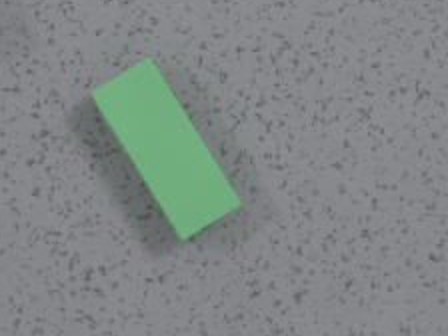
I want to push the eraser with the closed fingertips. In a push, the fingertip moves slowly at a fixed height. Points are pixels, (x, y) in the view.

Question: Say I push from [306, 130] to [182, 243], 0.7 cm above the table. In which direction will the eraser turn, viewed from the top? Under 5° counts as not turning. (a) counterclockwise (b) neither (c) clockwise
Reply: c
